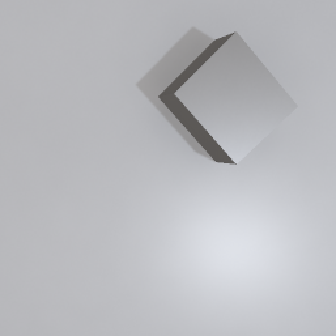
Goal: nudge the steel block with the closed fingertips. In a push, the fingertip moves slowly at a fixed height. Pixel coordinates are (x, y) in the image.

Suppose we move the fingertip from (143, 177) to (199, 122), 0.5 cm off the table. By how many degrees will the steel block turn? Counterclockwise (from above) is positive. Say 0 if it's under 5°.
0
